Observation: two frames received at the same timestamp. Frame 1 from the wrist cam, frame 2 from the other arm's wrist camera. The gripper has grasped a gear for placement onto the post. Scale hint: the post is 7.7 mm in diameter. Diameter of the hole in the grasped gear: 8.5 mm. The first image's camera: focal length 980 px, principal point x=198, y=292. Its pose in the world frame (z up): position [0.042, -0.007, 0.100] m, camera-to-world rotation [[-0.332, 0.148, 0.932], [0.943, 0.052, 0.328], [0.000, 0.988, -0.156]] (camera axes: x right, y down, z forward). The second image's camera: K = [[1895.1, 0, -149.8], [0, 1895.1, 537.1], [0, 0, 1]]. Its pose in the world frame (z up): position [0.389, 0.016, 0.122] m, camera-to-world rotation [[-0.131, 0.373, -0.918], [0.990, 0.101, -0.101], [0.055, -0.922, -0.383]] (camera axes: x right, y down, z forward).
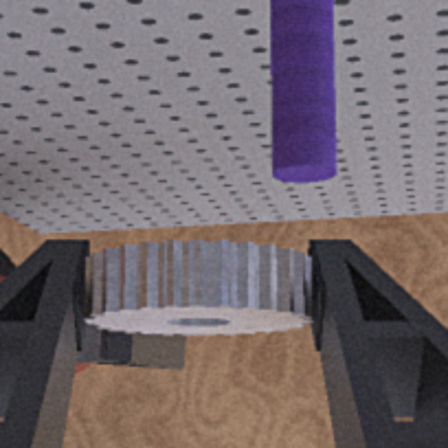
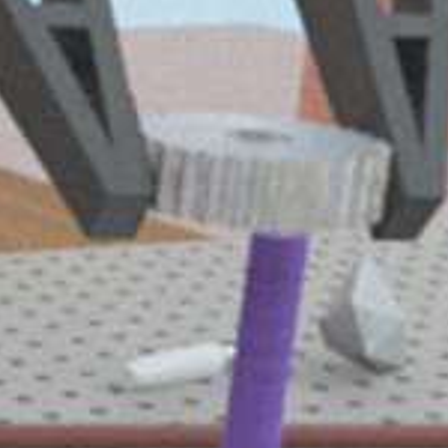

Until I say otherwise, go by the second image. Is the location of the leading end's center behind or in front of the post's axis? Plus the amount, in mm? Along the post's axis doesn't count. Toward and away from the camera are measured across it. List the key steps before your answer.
The second image: leading end at x=249, y=203, post at x=280, y=232
The first image: leading end at x=198, y=263, post at x=304, y=174
Let g be the gap along the axis, d the offset away from the second image's camera, and s the offset to the right in the second image
s ≈ -4.3 mm
In the second image it looks 2.9 mm out along the axis: 0.98 g + 0.21 d = 2.9
In the first image it looks -14.2 mm across the axis (right is positive): 0.52 d + 0.85 s = -14.2
Solving: g = 7.3 mm, d = -20.3 mm
Answer: 20.3 mm in front
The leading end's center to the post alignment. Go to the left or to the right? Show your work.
Leading end at x=249, y=203, post at x=280, y=232
Gap along the axis ≈ 7.4 mm
Pushed straight on, it lands at x=240, y=264
Its miss has a component of 34.9 px to the left
Scale that way ≈ 8.19 px/mm
Offset = 34.9 / 8.19 = 4.3 mm
Answer: Right
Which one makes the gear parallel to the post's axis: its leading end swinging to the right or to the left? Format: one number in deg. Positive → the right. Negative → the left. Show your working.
Leading end at x=249, y=203
10 mm back along its center line: x=260, y=118
If it were straight, that would be at x=260, y=118
The difference has a component of 0.0 px to the right
At about 8.76 px/mm, that's 0.0 / 8.76 = 0.0 mm
Its tail end leans asin(0.0 / 10) = 0° that way
Answer: 0
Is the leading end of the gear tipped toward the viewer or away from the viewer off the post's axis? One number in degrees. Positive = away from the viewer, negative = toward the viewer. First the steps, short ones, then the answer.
If it were straight, the gear would be seen about 78° from end-on
It's seen about 78° from end-on
Its tail end leans 78 - 78 = 0°
Answer: 0
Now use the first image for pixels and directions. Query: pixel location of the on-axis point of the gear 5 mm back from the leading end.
x=198, y=300
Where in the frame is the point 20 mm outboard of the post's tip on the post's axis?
x=307, y=343
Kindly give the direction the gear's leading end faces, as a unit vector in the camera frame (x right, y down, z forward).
[0.00, -0.99, 0.16]
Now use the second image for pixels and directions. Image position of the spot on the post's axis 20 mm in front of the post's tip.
x=303, y=74
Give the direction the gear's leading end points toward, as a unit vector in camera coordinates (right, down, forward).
[-0.05, 0.92, 0.38]
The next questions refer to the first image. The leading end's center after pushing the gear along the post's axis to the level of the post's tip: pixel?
x=198, y=208
